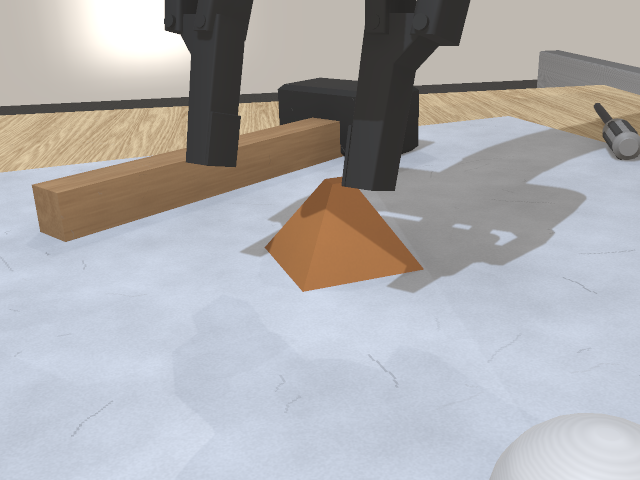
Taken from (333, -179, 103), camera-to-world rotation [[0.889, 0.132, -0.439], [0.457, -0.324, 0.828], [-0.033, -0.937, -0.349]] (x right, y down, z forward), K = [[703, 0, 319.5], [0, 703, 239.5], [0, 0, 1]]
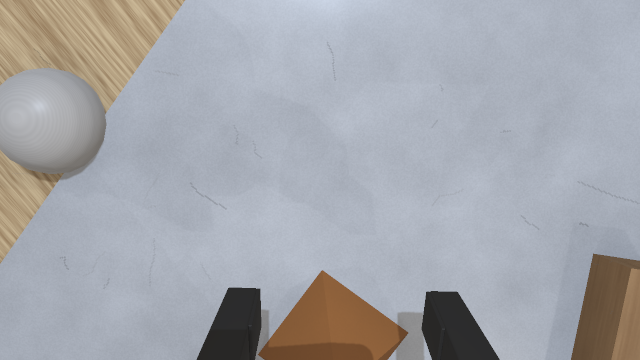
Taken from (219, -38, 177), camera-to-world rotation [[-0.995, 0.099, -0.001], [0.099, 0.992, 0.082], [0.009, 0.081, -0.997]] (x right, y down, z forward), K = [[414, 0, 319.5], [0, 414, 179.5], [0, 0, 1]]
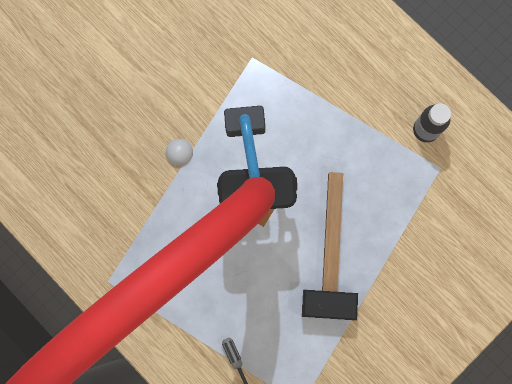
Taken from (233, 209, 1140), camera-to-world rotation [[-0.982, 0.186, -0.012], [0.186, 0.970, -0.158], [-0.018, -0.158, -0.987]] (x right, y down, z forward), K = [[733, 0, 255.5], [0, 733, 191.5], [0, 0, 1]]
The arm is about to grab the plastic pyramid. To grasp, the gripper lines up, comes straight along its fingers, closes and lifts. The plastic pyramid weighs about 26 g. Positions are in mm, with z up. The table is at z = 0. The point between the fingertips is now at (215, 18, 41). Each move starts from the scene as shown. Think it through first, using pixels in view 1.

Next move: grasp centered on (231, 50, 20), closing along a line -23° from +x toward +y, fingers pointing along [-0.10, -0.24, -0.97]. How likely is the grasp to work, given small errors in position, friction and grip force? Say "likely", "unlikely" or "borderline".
Open fingertips: (318, 198) and (420, 230)
Their height above the table: 20 mm
Way in: clear.
The fingers overlap it by 11 mm from their tips.
They meet a corner or a slope.
That's too steep for friction to hold.
Answer: unlikely

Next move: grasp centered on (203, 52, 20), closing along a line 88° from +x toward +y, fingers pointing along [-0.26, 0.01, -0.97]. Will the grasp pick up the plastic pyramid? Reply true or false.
Open fingertips: (265, 223) and (335, 184)
Their height above the table: 20 mm
Way in: clear.
The fingers overlap it by 13 mm from their tips.
They meet a corner or a slope.
That's too steep for friction to hold.
Answer: false

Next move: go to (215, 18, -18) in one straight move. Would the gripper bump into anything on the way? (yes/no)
Path of the gripper's tip: (283, 175) to (292, 331)
Height above the table: 41 mm to -18 mm
After 40 mm, a finger hits the table at (393, 303).
Answer: yes

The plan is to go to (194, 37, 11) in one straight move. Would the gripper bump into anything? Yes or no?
Path of the gripper's tip: (283, 175) to (265, 234)
Height above the table: 41 mm to 11 mm
After 33 mm, a finger hits the plastic pyramid at (341, 233).
Answer: Yes
